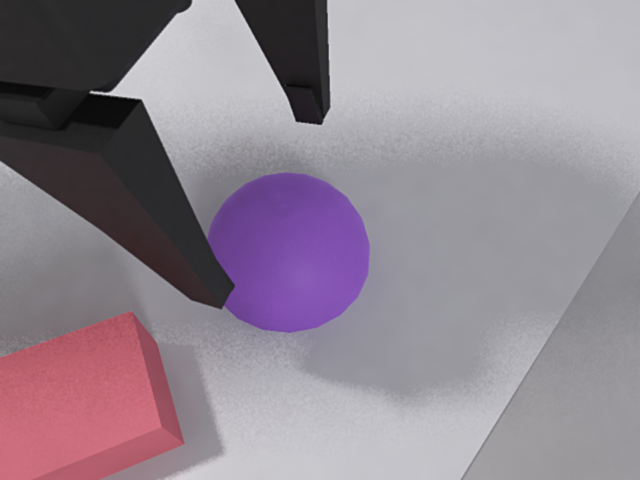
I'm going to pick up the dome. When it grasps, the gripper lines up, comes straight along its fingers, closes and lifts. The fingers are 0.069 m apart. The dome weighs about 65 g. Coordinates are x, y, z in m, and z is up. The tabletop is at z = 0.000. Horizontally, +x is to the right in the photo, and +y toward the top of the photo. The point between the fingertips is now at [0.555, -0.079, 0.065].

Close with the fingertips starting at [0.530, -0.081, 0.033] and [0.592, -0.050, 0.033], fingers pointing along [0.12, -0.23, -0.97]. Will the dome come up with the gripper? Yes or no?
No

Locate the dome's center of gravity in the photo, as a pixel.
[287, 239]
